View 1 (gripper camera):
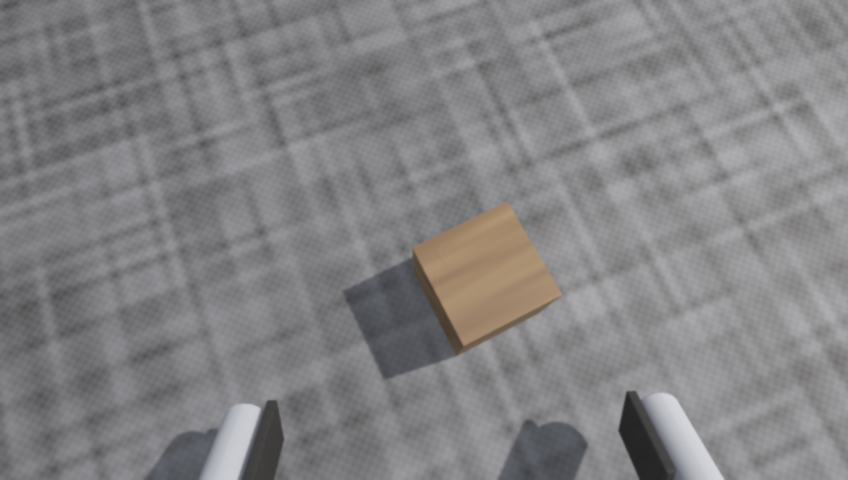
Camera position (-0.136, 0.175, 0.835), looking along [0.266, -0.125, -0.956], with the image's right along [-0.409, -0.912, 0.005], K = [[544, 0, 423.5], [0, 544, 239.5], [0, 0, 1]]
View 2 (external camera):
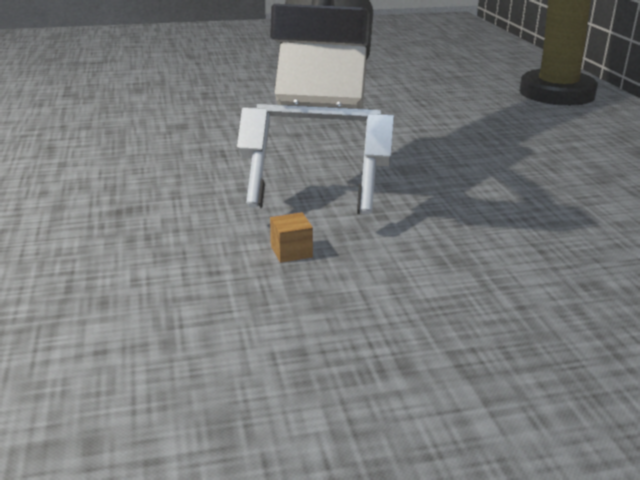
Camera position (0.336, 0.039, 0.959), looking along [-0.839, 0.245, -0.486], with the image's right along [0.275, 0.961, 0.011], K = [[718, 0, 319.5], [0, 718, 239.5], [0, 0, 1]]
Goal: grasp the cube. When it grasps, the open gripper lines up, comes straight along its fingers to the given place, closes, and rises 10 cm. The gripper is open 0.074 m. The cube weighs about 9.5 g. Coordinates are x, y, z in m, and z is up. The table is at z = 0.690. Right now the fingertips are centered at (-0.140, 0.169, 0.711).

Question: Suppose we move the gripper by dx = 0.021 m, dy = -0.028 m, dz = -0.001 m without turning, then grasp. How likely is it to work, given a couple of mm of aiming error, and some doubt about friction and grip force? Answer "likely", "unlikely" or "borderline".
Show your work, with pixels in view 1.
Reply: Open fingertips: (365, 280) and (679, 273)
Their height above the table: 0.020 m
Way in: clear.
The fingers overlap it by 0.013 m from their tips.
Width at the pads: 0.030 m
Once gripped, the pads press on it about 5° from head-on.
Weight: about 9.5 g
Center of mass: (480, 282)
The pads can hold that.
Answer: likely
